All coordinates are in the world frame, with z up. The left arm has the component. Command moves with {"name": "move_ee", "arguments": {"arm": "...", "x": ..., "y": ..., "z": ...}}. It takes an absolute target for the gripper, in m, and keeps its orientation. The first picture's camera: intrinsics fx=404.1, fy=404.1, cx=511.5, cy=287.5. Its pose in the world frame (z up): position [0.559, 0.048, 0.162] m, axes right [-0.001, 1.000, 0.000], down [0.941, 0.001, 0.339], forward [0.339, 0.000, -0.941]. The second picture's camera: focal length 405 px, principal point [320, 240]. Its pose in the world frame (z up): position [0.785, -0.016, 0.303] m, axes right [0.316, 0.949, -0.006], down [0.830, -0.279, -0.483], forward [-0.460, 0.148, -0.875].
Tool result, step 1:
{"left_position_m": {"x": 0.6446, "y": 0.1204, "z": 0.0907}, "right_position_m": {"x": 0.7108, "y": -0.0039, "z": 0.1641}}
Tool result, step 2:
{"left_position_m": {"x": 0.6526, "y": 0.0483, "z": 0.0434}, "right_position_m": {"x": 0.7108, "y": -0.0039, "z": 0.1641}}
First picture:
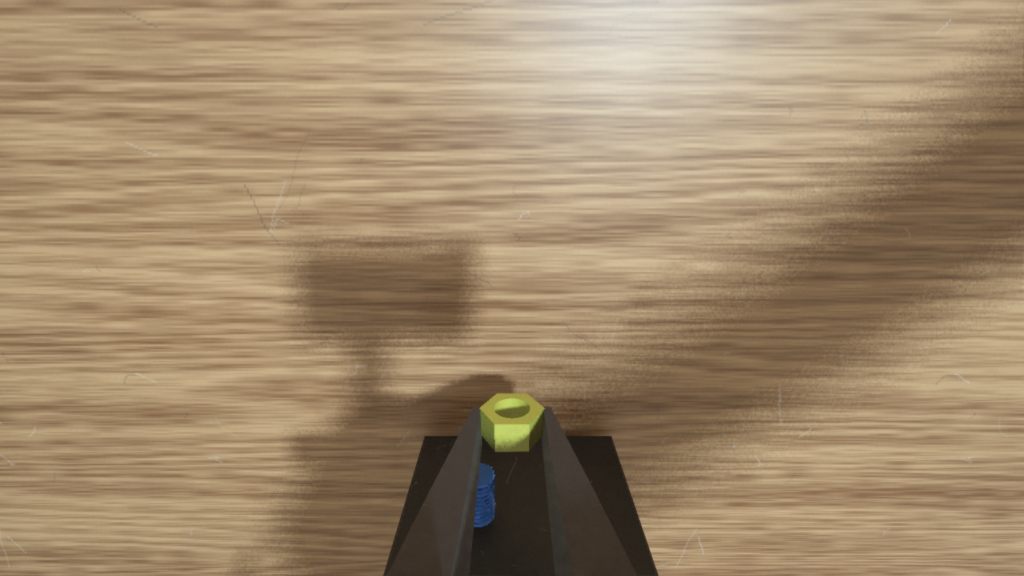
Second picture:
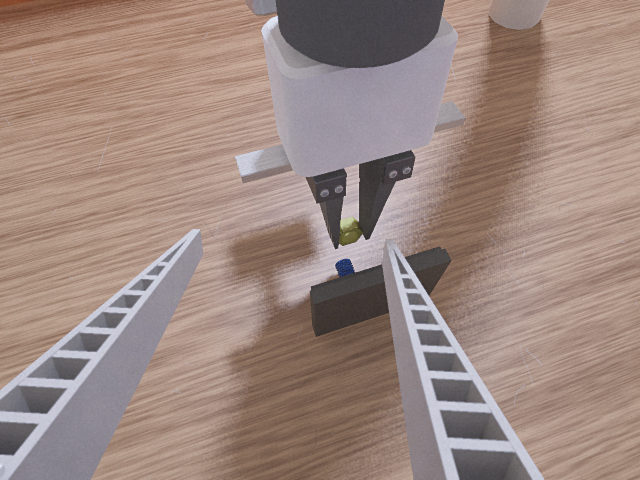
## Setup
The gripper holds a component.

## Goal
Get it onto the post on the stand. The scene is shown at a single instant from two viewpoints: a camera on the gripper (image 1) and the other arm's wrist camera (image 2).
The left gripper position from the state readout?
{"x": 0.6526, "y": 0.0483, "z": 0.0434}
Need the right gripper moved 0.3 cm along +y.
{"name": "move_ee", "arguments": {"arm": "right", "x": 0.7108, "y": -0.0009, "z": 0.1641}}
